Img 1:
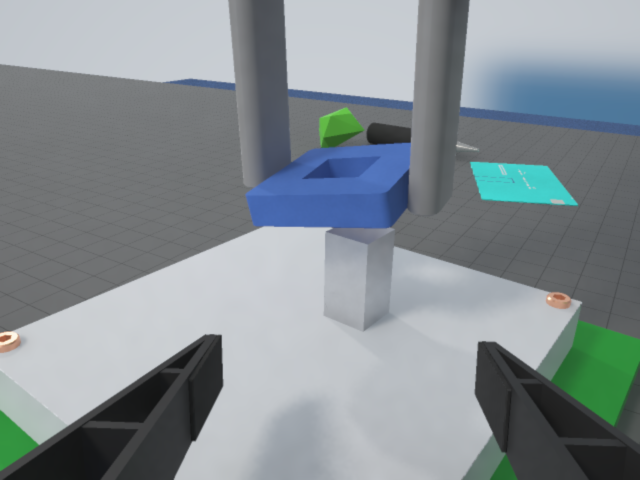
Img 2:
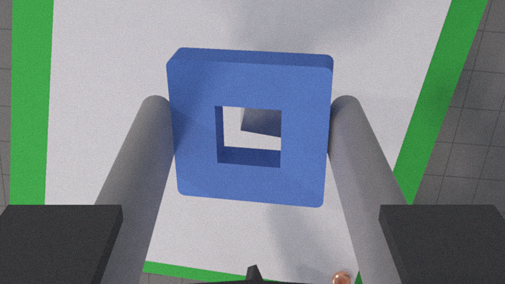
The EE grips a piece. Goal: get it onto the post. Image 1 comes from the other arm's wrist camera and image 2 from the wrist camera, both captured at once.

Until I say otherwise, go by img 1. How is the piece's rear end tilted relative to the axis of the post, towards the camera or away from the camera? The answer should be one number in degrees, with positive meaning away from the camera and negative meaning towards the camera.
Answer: -1
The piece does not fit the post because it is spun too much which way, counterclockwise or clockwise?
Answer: counterclockwise
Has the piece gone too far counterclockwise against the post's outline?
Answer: Yes
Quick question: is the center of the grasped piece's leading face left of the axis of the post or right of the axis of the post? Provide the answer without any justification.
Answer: left
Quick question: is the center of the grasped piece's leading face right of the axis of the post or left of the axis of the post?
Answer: left
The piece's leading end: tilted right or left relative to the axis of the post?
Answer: right
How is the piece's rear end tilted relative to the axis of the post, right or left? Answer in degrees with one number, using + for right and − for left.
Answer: -12
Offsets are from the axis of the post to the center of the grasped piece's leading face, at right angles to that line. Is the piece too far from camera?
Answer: Yes
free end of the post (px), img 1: (360, 230)
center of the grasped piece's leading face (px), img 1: (347, 197)
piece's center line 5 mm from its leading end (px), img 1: (344, 180)
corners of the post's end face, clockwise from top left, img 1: (325, 231), (353, 217), (395, 229), (367, 244)
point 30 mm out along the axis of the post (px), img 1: (365, 116)
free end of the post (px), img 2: (269, 112)
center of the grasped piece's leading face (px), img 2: (253, 121)
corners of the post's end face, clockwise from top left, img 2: (249, 84), (299, 93), (288, 139), (240, 130)
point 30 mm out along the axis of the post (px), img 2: (275, 161)
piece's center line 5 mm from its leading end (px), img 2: (250, 130)
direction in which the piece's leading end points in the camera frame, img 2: [0.17, -0.49, 0.86]
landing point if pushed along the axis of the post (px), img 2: (253, 110)
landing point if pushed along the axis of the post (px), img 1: (346, 226)
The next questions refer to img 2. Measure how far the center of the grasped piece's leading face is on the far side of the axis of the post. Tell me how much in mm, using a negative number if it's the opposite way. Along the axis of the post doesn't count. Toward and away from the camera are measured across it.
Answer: -1.1
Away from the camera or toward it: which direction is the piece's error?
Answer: Toward the camera.
